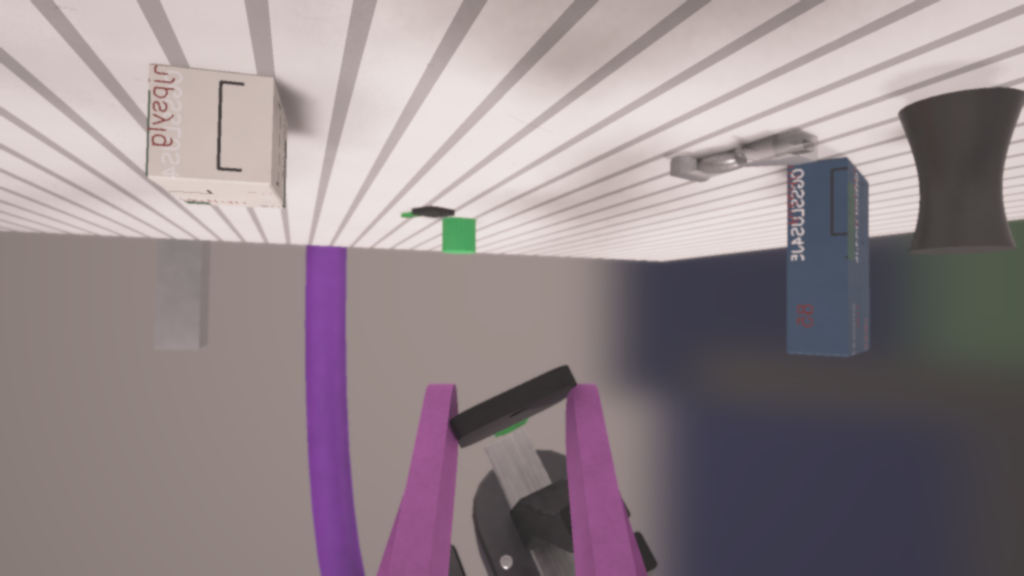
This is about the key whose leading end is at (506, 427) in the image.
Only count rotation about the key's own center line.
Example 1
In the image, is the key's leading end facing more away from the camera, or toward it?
away
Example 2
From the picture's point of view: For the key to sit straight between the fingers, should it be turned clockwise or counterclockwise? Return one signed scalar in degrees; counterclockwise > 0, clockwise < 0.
-25
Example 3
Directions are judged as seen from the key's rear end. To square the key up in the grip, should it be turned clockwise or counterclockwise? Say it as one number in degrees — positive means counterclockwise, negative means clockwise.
-25
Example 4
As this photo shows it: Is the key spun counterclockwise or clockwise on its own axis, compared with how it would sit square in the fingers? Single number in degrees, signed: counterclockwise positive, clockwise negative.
25
